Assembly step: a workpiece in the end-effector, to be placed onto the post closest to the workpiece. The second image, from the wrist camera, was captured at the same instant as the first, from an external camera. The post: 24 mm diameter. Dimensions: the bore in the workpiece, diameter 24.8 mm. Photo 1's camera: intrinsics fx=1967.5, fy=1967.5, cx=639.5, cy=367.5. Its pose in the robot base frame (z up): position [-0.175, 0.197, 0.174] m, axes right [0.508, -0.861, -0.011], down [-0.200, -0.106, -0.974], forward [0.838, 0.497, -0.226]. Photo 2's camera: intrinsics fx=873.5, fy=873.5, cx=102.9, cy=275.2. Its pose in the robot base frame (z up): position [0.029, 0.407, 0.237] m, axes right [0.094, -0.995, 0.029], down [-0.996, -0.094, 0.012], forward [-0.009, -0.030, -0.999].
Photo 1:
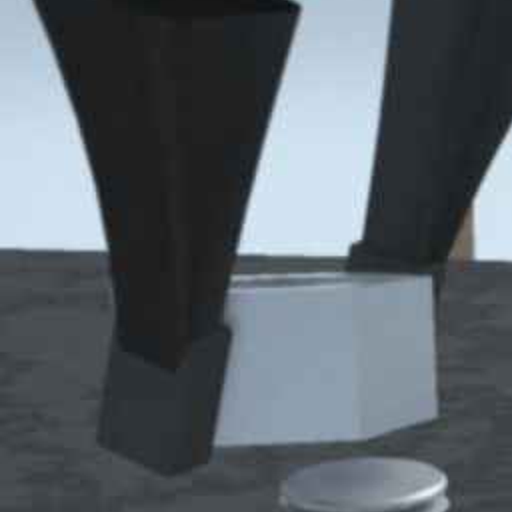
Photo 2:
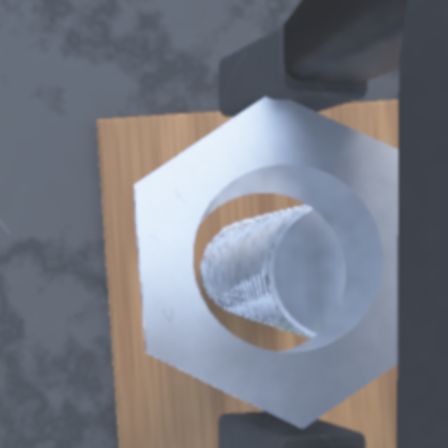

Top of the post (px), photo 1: (363, 479)
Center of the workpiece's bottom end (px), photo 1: (279, 426)
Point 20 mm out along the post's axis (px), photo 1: (357, 338)
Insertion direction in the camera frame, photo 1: [0.01, 0.97, 0.23]
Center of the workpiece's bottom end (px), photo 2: (264, 271)
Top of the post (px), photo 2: (340, 270)
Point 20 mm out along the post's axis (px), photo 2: (383, 271)
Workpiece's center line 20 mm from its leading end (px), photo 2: (286, 257)
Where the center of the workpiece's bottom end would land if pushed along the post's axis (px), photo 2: (256, 271)
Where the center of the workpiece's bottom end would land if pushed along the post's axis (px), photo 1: (282, 468)

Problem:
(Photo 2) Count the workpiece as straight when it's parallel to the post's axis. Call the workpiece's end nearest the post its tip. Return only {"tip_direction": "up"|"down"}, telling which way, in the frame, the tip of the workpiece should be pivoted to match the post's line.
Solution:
{"tip_direction": "up"}

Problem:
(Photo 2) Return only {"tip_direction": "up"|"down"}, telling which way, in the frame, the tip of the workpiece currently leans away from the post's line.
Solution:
{"tip_direction": "down"}

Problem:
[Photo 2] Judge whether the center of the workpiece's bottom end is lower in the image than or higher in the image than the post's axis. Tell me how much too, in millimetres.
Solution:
Lower, 0.1 mm

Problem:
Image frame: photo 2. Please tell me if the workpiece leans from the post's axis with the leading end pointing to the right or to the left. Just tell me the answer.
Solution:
Right

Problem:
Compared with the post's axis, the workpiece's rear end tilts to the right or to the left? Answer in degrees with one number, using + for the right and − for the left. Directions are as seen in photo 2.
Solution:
-4

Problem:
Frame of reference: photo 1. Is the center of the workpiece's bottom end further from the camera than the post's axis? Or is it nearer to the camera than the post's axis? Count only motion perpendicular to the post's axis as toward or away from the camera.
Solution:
Further
